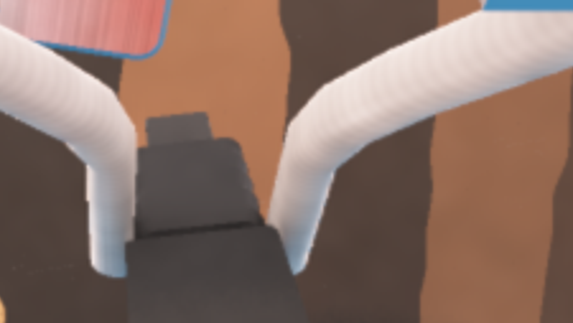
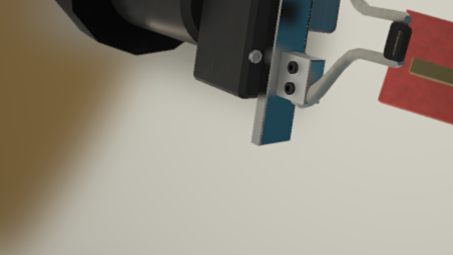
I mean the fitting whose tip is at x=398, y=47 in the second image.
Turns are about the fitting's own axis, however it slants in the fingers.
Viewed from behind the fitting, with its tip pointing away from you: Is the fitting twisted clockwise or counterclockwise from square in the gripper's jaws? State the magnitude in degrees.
counterclockwise, 6 degrees
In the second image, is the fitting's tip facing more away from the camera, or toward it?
toward
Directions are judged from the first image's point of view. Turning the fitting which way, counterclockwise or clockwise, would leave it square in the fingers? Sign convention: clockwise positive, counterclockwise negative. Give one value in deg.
6
